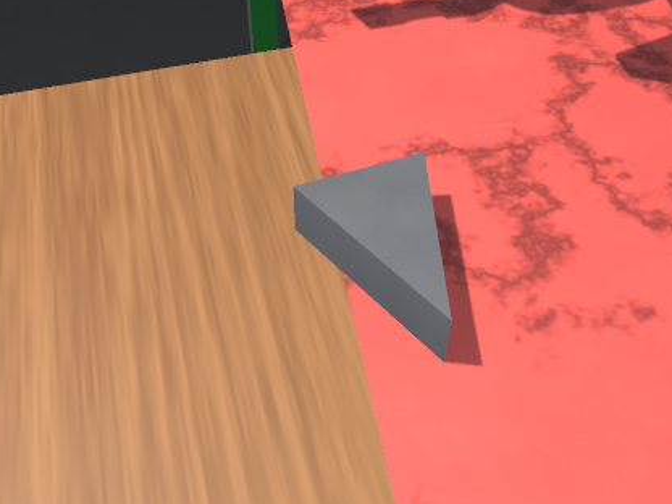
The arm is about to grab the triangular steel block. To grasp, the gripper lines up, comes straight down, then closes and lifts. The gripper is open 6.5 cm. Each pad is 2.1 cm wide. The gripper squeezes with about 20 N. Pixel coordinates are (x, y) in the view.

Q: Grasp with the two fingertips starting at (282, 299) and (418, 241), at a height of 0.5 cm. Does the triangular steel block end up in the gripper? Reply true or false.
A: false
